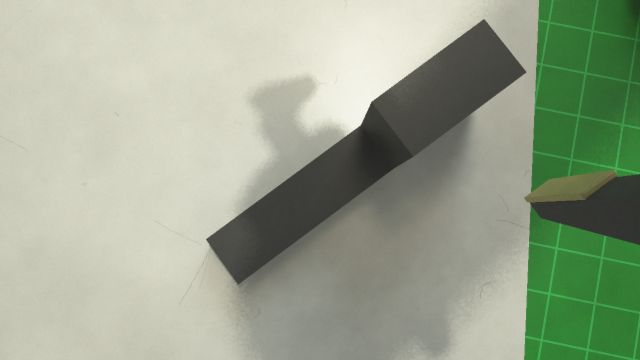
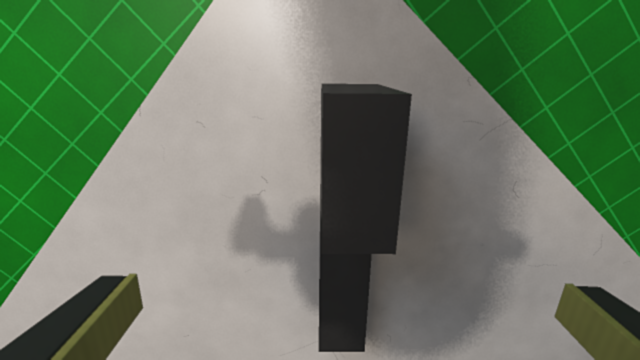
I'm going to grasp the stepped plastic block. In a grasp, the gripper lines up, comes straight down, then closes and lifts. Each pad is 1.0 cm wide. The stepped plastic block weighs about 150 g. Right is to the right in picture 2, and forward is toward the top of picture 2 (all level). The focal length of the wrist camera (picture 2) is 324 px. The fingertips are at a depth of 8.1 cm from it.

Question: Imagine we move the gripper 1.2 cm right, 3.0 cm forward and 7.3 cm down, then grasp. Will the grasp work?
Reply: Yes

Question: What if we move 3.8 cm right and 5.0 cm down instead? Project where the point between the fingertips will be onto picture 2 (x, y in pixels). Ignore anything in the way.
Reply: (435, 210)

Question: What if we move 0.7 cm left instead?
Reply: (322, 295)

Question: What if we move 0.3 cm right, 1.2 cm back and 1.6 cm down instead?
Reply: (356, 293)

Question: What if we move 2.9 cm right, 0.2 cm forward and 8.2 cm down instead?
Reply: (394, 178)

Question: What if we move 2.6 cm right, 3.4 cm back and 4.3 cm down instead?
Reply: (402, 292)

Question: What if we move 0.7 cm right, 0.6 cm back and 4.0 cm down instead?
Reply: (360, 237)

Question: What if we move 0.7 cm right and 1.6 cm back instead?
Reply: (375, 345)

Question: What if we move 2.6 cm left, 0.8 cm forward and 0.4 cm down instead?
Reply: (249, 260)
